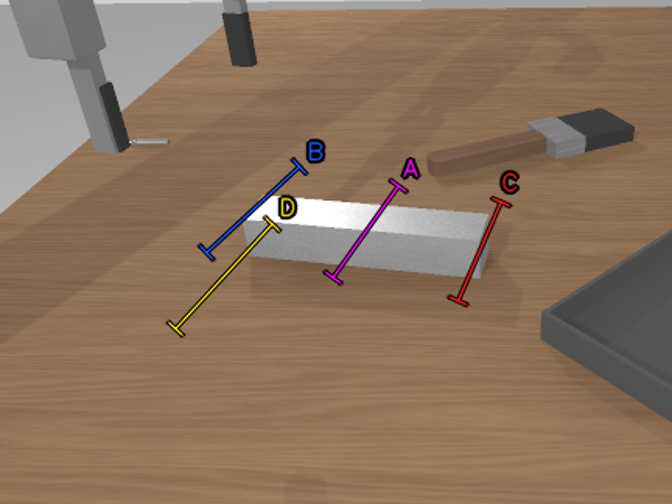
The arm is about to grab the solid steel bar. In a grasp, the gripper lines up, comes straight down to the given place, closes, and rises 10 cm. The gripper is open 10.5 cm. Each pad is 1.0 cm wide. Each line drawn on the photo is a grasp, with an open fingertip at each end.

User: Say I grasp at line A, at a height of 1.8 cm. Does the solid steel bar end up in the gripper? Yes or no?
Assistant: Yes
